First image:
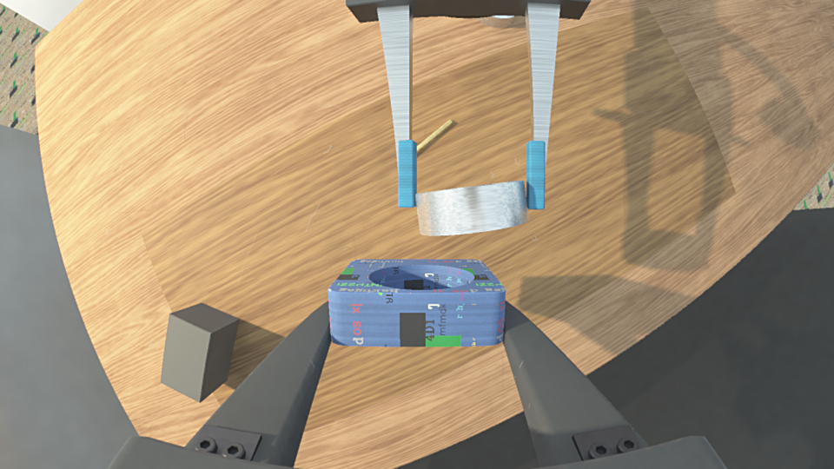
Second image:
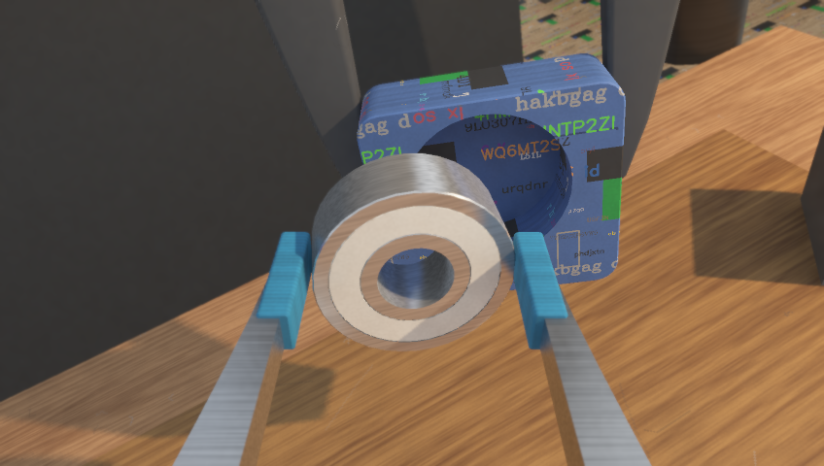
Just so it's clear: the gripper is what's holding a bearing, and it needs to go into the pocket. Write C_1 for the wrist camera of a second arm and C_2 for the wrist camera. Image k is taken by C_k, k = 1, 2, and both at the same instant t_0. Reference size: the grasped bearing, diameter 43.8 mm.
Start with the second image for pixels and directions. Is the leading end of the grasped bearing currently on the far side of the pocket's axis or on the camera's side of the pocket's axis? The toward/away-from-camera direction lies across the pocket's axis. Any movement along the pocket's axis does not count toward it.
camera's side

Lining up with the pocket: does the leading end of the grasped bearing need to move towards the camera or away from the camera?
away

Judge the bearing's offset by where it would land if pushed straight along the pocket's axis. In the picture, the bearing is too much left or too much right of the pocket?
Too much left

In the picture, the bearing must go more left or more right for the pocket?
More right

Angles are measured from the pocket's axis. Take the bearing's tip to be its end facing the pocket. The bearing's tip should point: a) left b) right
b

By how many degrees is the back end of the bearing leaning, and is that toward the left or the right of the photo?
8°, toward the right.

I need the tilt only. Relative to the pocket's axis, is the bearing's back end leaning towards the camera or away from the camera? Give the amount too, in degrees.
away, 1°
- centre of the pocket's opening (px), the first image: (421, 275)
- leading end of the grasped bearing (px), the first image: (474, 226)
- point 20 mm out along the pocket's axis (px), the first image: (421, 227)
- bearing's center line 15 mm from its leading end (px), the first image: (469, 189)
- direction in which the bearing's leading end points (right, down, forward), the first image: [0.14, 0.99, 0.10]
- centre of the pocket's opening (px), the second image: (488, 191)
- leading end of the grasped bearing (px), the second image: (406, 236)
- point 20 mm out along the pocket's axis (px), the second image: (497, 235)
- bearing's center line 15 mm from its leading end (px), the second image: (415, 277)
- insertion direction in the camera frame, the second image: [0.00, -0.57, 0.82]
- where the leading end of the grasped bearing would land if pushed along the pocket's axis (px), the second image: (406, 190)
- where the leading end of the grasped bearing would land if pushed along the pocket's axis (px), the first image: (473, 277)
